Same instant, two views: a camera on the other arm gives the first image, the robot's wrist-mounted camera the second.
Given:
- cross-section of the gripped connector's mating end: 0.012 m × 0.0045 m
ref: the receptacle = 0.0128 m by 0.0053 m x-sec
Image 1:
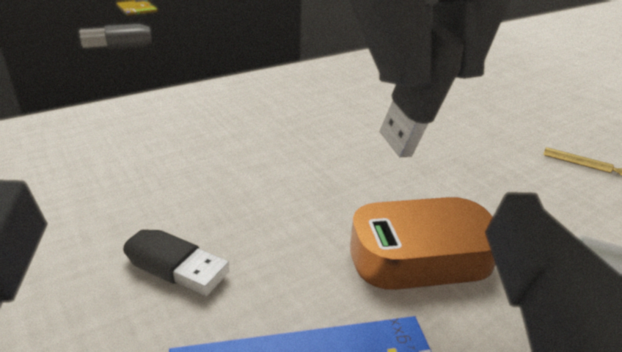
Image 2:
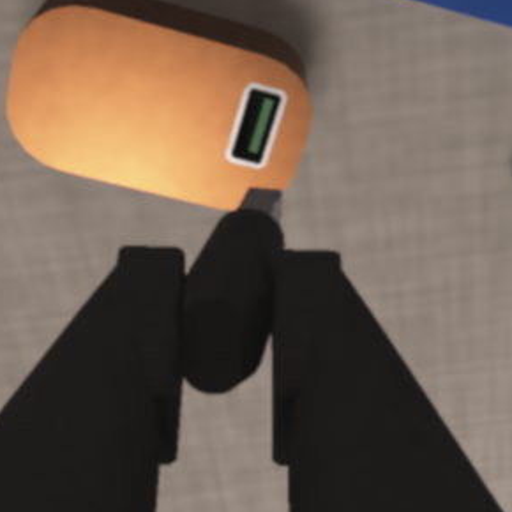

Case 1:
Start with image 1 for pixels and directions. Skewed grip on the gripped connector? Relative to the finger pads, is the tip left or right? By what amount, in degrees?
Left, 9.4°
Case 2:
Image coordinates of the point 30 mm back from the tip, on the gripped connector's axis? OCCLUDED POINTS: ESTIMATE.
(440,46)
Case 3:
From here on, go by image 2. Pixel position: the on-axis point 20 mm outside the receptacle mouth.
(256,183)
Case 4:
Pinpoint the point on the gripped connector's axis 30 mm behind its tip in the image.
(218,332)
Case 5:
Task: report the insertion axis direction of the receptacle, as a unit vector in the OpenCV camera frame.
[-0.05, -0.51, 0.86]
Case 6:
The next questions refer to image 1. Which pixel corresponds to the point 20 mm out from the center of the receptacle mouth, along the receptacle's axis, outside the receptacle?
(392,181)
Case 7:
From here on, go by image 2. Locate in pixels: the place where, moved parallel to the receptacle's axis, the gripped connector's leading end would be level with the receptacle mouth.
(260,130)
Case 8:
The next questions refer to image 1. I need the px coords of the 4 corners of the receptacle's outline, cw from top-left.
(371,221), (386,220), (399,246), (382,247)
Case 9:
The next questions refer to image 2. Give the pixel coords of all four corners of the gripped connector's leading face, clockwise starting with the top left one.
(248,186), (283,189), (278,274), (245,271)
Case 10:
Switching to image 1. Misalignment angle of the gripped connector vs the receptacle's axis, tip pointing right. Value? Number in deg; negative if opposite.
-14.0
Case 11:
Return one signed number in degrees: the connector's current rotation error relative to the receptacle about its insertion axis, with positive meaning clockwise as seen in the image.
-14.1
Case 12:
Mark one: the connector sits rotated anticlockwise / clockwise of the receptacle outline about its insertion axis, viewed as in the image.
anticlockwise
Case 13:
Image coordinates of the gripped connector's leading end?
(394,144)
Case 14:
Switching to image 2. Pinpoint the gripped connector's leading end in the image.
(263,231)
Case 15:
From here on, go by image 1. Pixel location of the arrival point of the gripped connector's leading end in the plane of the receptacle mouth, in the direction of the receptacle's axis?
(381,232)
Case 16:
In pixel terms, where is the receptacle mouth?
(384,233)
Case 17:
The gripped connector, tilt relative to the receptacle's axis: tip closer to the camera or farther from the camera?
Farther
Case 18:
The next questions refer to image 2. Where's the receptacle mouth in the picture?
(255,126)
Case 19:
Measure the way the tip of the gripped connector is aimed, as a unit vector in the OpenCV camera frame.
[0.11, -0.34, 0.93]
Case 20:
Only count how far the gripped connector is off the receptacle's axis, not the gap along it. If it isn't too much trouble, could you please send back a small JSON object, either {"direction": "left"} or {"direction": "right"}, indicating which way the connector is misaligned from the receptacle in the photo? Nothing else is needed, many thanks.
{"direction": "right"}
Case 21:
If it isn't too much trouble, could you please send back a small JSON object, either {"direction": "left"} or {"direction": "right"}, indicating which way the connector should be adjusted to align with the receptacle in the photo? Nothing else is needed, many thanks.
{"direction": "left"}
